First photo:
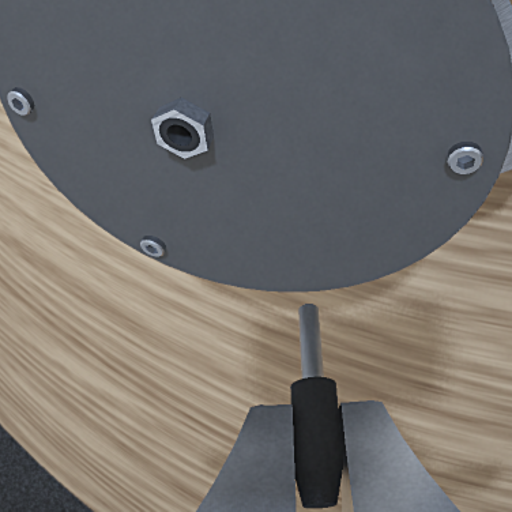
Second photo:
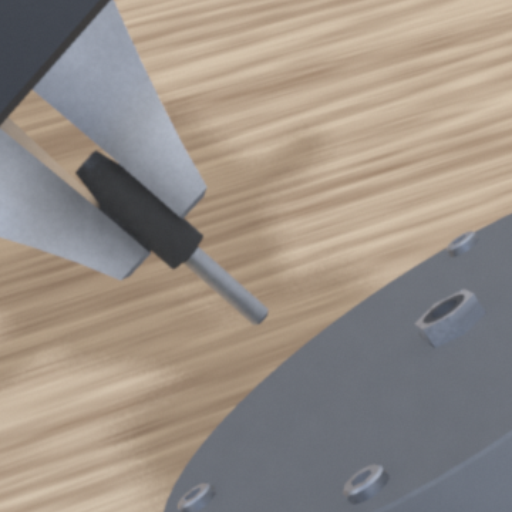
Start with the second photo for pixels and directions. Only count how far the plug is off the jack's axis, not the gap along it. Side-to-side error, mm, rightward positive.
-26 mm
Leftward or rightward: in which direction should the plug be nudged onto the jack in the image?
Rightward
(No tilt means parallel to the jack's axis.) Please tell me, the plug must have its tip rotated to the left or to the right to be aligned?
To the left.
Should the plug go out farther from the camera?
No
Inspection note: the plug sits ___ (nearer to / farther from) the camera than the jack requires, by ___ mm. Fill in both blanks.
Farther from, 35 mm
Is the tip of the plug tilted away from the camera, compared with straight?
Yes
